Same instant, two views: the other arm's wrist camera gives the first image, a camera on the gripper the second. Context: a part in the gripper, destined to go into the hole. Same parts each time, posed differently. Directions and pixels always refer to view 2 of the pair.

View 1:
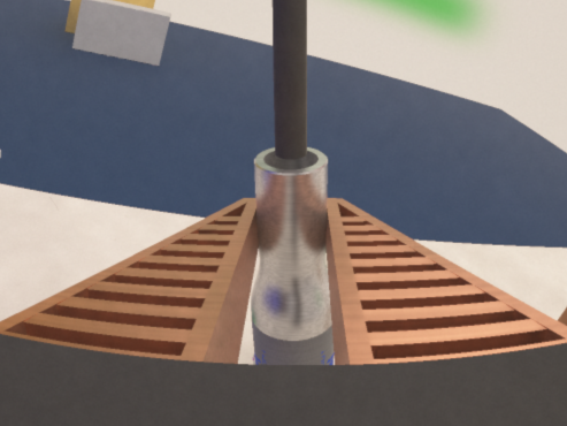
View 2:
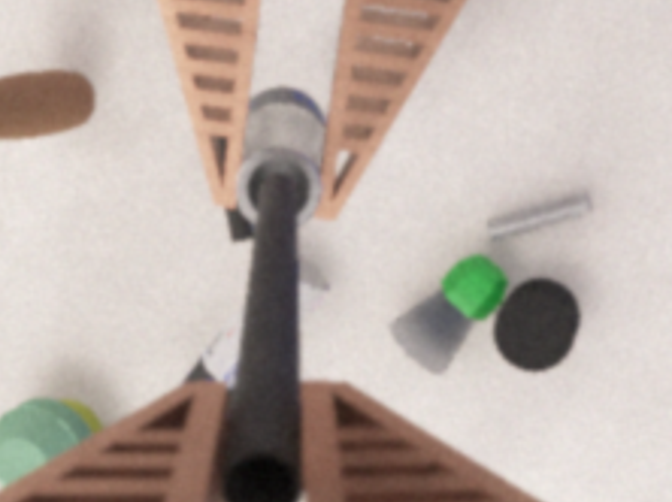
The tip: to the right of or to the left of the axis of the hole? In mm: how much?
0.0 mm

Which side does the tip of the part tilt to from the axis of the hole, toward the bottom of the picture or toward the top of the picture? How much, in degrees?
0°

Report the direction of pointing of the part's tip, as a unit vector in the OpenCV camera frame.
[0.00, -0.20, 0.98]

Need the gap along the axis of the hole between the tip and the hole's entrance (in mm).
1.5

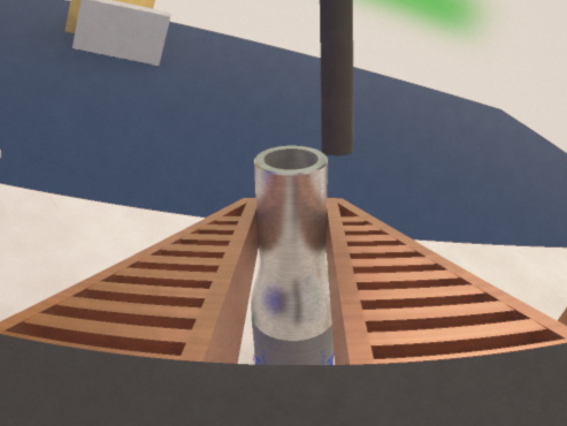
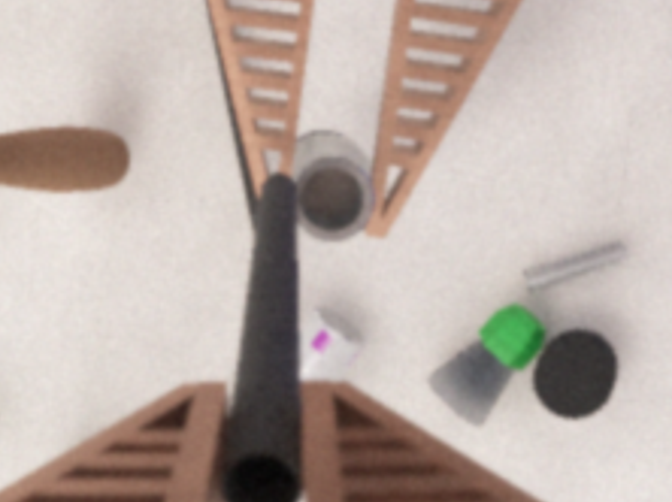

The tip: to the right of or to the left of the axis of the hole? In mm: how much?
11.8 mm left

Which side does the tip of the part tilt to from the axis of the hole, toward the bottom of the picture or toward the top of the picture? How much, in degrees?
6° up

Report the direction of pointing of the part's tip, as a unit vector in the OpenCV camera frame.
[0.00, -0.20, 0.98]

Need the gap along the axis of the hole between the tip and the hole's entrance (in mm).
2.2
